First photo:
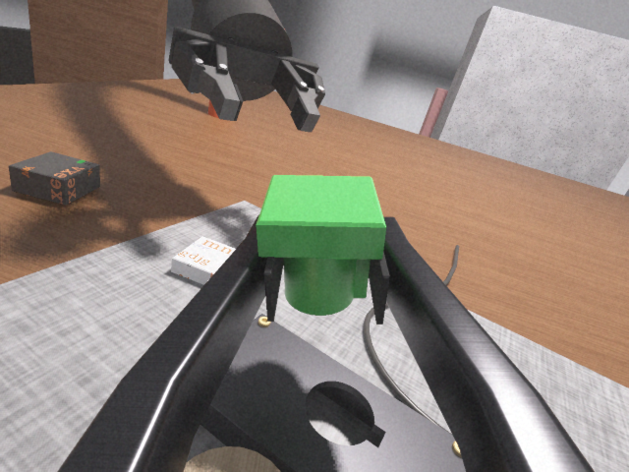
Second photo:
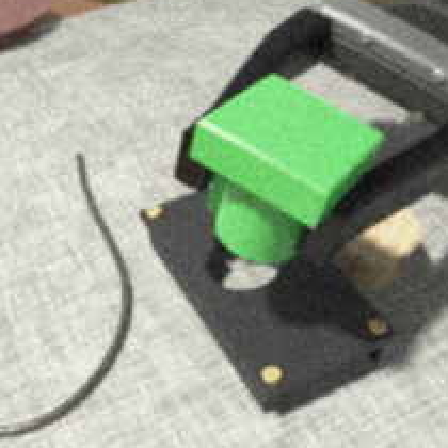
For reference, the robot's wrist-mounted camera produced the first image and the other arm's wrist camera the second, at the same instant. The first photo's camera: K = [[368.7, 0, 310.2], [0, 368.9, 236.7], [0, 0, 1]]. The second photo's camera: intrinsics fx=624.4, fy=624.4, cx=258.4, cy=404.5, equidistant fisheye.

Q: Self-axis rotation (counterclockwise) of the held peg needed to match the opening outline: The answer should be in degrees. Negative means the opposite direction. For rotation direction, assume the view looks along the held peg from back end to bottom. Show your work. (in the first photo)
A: Across its bottom, its midline runs from [279, 290] to [359, 292]
Matched to the opening, that would run from [286, 278] to [355, 305]
So it's rolled about 30° counterclockwise
Answer: -30

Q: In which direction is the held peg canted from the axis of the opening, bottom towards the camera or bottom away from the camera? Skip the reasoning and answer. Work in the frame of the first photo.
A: Away

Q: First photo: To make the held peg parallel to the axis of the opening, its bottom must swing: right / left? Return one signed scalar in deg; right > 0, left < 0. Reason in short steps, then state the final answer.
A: Bottom at [319, 291]
30 mm back along its center line: [320, 226]
If it were straight, that would be at [339, 226]
The difference has a component of 16.9 px left
At about 2.72 px/mm, that's 16.9 / 2.72 = 6.2 mm
Its back end leans asin(6.2 / 30) = 12° that way, so its bottom points right
Answer: -12

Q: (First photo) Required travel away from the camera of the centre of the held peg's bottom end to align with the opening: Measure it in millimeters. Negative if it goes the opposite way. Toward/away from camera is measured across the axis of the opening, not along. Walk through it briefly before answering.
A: The first photo: bottom at [319, 291], opening at [340, 410]
The second photo: bottom at [259, 230], opening at [242, 262]
Let g be the gap along the axis, d the offset away from the first photo's camera, and s the offset to the right in the first photo
s ≈ -24.4 mm
In the first photo it looks 35.8 mm out along the axis: 0.66 g + 0.75 d + 0.08 s = 35.8
In the second photo it looks 10.2 mm out along the axis: 0.72 g - 0.47 d + 0.51 s = 10.2
Solving: g = 40.8 mm, d = 14.4 mm
Answer: -14.4
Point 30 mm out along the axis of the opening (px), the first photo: [362, 358]
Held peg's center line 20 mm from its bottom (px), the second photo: [276, 184]
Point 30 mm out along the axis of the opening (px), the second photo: [241, 203]
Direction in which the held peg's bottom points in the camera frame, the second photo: [-0.25, 0.48, 0.84]
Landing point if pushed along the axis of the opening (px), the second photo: [257, 315]
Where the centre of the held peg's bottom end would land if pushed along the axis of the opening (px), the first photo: [296, 362]

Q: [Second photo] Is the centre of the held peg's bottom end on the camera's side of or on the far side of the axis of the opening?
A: Camera's side

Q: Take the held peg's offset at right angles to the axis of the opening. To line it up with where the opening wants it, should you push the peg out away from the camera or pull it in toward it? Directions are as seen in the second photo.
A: Push out
